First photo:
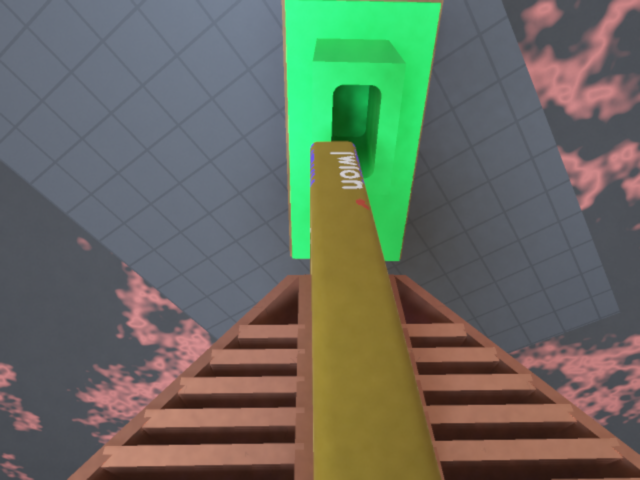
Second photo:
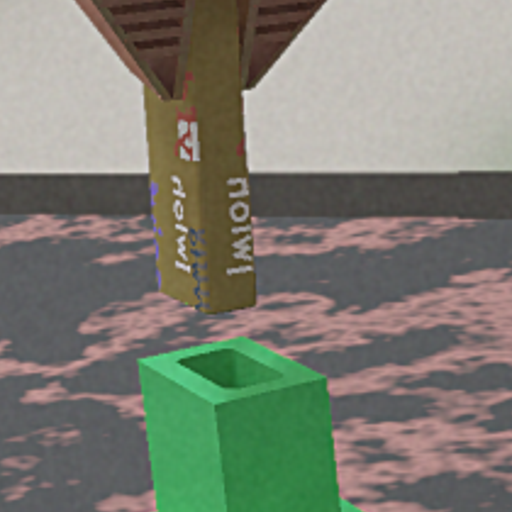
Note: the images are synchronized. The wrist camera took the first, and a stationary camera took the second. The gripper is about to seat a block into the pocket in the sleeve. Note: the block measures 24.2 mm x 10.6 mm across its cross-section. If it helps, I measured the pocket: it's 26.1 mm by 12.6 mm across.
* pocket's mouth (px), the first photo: [354, 134]
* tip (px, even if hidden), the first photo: [331, 187]
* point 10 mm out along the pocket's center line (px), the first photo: [356, 148]
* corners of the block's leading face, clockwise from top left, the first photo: [311, 142], [353, 142], [348, 226], [311, 226]
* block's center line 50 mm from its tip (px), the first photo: [347, 343]
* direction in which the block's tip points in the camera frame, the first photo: [-0.03, -0.57, 0.82]
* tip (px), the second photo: [207, 299]
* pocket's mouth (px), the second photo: [229, 368]
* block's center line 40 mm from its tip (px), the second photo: [191, 86]
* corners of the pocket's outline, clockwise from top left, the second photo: [172, 360], [229, 347], [289, 376], [228, 391]
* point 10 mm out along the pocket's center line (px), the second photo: [223, 318]
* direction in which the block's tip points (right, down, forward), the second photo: [0.09, 0.98, 0.19]
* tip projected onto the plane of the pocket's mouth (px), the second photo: [217, 384]
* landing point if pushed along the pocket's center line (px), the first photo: [331, 160]
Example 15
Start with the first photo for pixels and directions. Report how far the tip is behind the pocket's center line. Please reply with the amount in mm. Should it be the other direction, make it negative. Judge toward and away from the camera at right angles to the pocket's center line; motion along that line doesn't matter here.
7
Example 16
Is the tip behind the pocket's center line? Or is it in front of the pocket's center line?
behind
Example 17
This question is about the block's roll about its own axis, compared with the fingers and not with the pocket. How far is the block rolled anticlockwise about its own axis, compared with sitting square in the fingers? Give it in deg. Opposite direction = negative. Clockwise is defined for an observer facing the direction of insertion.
0
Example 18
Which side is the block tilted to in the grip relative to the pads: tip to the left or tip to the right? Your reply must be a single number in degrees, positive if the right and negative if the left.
0
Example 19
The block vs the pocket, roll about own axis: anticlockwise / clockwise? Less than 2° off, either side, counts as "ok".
ok
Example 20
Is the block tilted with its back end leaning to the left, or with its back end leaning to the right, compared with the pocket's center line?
right
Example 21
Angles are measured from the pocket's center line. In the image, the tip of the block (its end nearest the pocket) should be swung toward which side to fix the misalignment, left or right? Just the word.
right
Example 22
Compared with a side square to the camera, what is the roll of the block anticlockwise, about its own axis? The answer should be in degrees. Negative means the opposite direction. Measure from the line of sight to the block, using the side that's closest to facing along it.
-7
